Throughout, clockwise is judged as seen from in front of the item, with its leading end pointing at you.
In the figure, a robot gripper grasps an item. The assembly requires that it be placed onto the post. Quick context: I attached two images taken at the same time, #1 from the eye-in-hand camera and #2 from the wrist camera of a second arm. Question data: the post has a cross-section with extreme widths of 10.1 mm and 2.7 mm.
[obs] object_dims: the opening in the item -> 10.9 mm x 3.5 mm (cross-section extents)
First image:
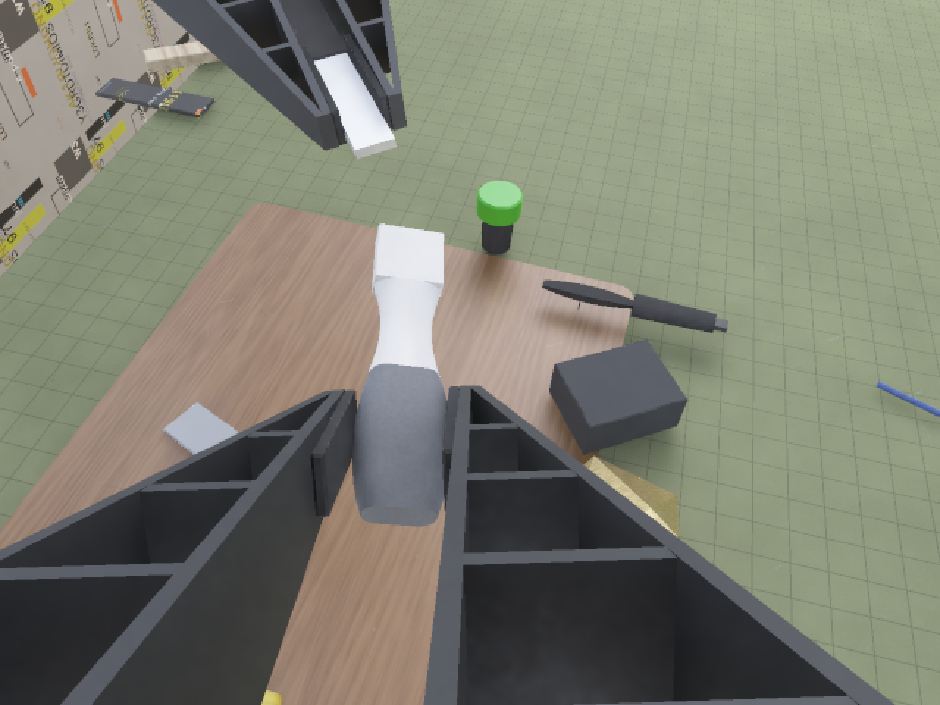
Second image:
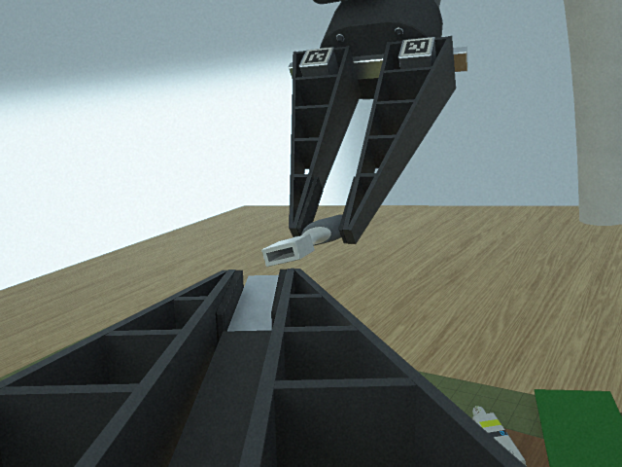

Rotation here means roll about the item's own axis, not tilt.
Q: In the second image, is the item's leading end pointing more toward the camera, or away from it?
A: Toward

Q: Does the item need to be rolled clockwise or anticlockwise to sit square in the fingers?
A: Clockwise
